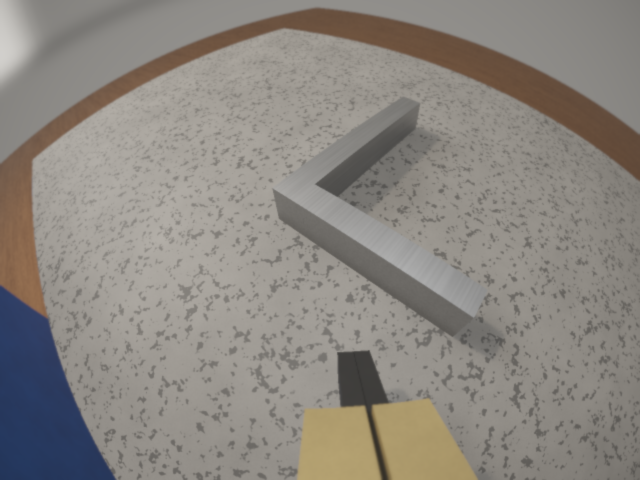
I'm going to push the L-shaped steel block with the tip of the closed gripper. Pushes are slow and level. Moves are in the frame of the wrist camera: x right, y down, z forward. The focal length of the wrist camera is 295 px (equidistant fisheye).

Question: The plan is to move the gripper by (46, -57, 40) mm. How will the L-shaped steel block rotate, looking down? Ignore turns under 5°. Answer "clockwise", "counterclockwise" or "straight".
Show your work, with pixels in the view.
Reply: The push goes from (353, 363) to (426, 235).
In the view, it goes mostly up.
The center of mass is at (369, 185). Projected to the push's height, it's at (369, 177).
The push's line passes right of the center of mass.
Pushing up, right of the center of mass, turns it counterclockwise.
Answer: counterclockwise
